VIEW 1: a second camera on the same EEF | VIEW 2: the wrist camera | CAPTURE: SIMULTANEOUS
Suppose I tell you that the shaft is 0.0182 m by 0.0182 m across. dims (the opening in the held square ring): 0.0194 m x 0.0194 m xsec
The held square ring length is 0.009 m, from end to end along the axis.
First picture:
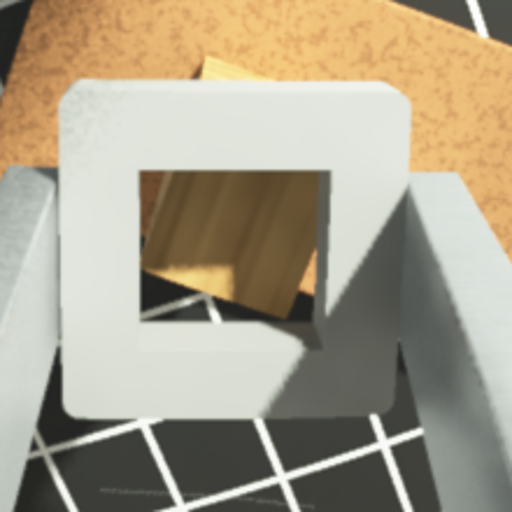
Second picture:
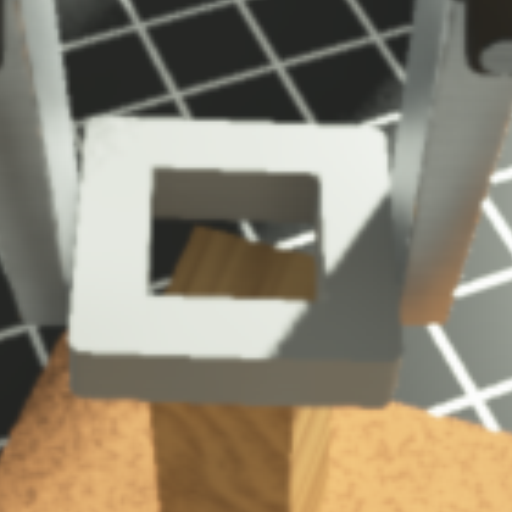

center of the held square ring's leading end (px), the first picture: (228, 240)
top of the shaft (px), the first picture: (239, 224)
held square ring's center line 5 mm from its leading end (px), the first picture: (231, 253)
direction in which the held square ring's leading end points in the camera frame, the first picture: [-0.01, -0.09, 1.00]
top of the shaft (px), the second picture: (243, 300)
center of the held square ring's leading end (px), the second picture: (232, 282)
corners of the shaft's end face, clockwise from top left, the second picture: (196, 225), (340, 262), (293, 381), (142, 340)
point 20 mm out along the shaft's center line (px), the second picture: (241, 186)
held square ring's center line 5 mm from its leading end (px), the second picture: (234, 253)
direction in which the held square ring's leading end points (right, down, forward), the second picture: [-0.06, 0.67, 0.74]
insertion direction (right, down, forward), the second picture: [0.01, 0.64, 0.77]
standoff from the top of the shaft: 4.1 mm
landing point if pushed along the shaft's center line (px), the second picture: (232, 304)
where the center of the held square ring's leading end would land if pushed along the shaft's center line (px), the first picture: (229, 228)
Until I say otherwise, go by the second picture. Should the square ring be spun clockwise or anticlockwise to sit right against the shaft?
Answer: clockwise
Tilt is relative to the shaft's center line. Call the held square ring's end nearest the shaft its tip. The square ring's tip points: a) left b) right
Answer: a
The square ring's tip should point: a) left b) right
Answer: b
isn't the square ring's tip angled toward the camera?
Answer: yes
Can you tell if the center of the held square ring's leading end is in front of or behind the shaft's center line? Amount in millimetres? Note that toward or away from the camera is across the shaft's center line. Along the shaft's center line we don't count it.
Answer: 0.5 mm in front
